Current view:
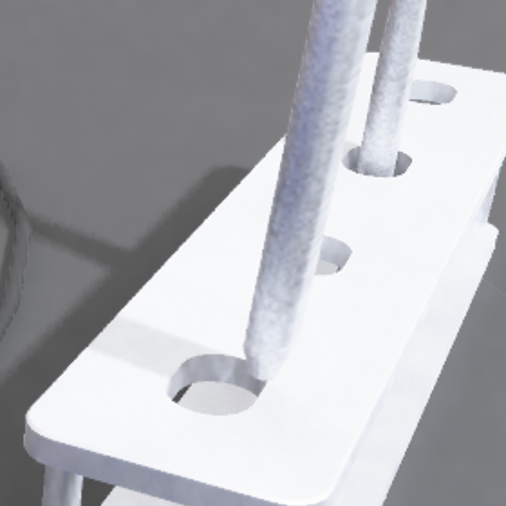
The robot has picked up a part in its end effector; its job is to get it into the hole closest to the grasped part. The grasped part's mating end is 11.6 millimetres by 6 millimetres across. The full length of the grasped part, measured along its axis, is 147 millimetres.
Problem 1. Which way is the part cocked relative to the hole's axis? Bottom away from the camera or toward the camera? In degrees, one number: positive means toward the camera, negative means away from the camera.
+2

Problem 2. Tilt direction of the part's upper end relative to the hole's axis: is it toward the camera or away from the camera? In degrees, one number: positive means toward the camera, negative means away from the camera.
-2

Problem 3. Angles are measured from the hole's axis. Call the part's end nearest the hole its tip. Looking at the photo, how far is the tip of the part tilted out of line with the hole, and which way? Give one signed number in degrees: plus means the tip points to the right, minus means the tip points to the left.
-2°

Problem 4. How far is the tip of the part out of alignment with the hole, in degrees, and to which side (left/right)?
2 degrees, left

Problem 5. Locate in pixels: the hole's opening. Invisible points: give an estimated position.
(216, 383)

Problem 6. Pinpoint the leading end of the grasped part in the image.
(265, 369)

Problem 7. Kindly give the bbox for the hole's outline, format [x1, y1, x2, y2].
[165, 353, 267, 415]

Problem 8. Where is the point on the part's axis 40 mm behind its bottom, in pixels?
(331, 68)

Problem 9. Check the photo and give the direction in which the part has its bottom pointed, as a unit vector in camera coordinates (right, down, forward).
[-0.10, 0.85, 0.51]

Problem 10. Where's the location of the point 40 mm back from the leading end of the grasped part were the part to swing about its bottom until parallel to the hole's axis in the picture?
(316, 69)

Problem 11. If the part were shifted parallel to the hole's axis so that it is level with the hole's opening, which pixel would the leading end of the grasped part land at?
(262, 388)
